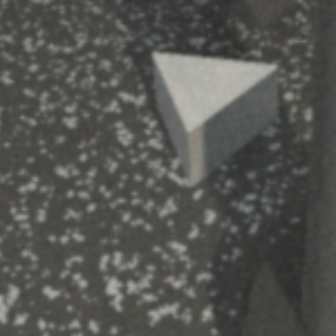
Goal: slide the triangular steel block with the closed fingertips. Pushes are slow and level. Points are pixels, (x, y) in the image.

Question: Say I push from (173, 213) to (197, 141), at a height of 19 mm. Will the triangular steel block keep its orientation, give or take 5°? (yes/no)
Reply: yes
